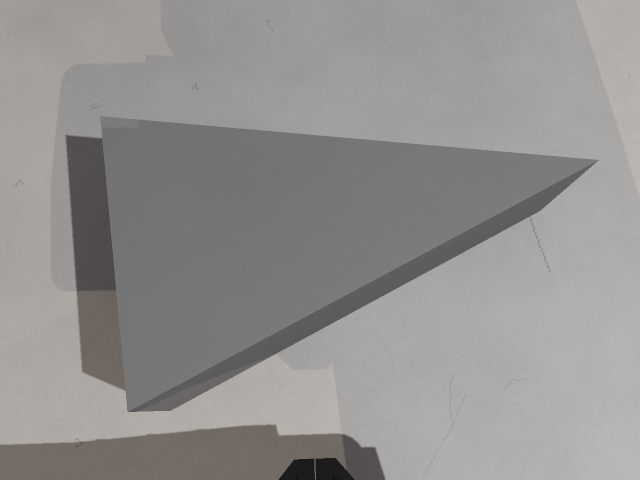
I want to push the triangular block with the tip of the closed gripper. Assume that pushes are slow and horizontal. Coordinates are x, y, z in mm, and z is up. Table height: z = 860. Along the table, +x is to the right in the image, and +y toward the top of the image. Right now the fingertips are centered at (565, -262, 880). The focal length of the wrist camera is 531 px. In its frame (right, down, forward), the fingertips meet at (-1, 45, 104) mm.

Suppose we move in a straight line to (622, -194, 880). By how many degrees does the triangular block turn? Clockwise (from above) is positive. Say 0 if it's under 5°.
-9
